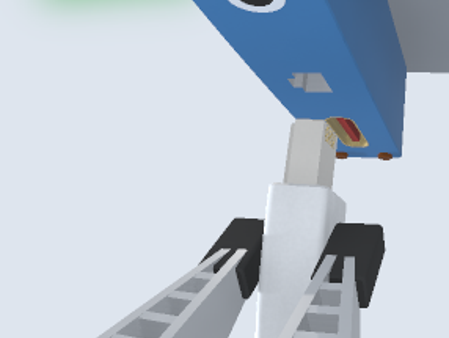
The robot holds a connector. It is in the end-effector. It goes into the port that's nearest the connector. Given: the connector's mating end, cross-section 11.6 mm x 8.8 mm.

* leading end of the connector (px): x=317, y=127
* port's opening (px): x=312, y=82
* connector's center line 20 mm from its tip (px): x=307, y=215
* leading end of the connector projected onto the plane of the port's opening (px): x=323, y=73
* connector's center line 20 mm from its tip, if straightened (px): x=309, y=215

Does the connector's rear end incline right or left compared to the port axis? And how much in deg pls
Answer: 2° left

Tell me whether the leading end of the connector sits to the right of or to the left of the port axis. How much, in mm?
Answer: 2.3 mm right

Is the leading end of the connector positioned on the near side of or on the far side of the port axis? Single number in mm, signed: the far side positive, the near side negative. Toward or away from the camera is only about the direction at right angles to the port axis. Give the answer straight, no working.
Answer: -6.5
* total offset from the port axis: 6.9 mm
